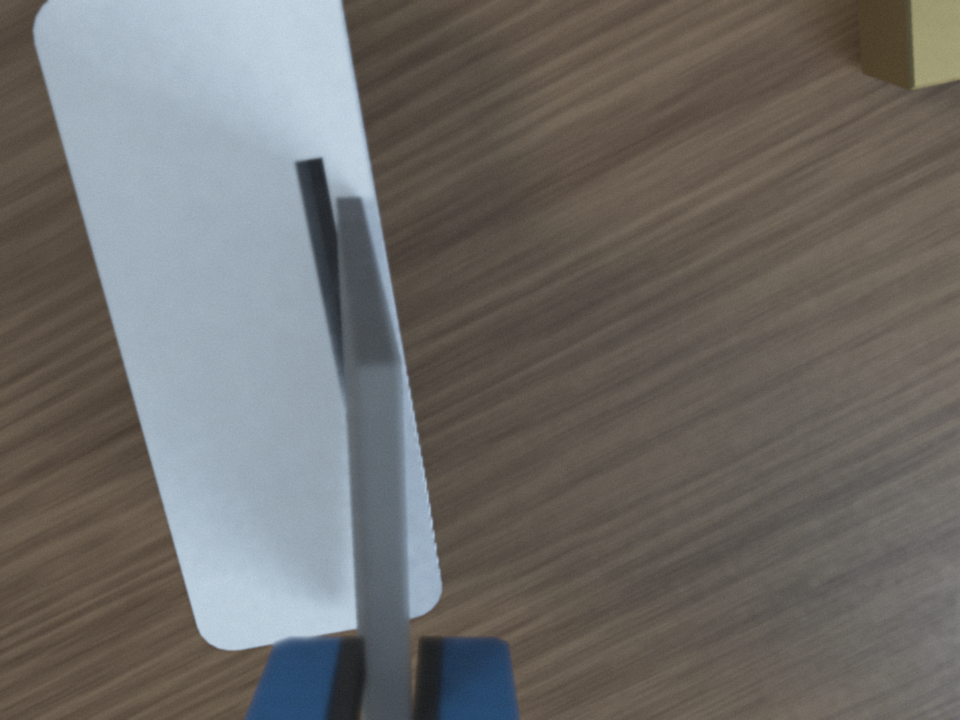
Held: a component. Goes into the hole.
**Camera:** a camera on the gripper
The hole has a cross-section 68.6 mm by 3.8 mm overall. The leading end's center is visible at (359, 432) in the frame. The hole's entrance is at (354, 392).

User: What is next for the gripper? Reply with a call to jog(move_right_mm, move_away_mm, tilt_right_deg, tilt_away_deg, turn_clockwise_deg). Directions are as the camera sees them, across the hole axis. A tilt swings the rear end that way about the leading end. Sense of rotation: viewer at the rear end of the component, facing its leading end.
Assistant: jog(-0.5, -5.2, -1, 4, -8)
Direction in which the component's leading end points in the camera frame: [-0.14, -0.31, 0.94]
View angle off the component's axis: 22°
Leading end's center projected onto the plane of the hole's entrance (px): (358, 425)
